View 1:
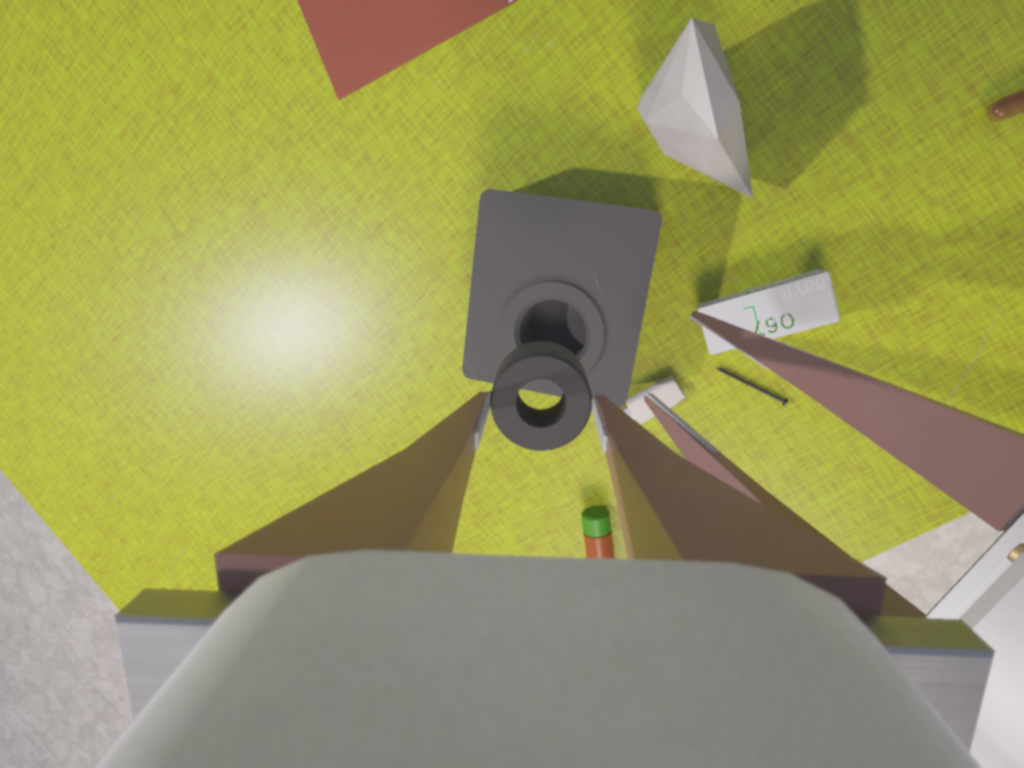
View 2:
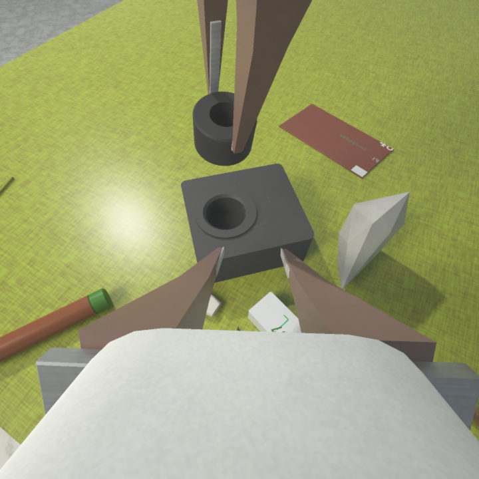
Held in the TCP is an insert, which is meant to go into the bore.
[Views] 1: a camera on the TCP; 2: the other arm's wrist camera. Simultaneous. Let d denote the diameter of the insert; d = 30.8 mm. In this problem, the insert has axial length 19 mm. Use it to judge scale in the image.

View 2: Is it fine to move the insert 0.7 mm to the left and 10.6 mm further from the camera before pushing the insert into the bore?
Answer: Not yet. Tilt the insert's rear end 5° to the left and 11° further from the camera, pivoting on its leading end. Then make that move, and push it straight in.
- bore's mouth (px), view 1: (551, 334)
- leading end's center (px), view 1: (540, 386)
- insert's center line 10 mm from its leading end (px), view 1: (540, 395)
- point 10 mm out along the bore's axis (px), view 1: (547, 338)
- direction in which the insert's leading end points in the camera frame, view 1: [0.04, -0.24, 0.97]
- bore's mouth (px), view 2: (225, 211)
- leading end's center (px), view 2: (223, 141)
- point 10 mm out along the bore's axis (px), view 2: (225, 203)
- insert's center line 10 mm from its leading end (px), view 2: (224, 128)
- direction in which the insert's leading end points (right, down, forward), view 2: [-0.10, 0.37, 0.92]
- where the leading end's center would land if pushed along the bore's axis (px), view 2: (227, 222)
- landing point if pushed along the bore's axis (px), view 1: (574, 341)
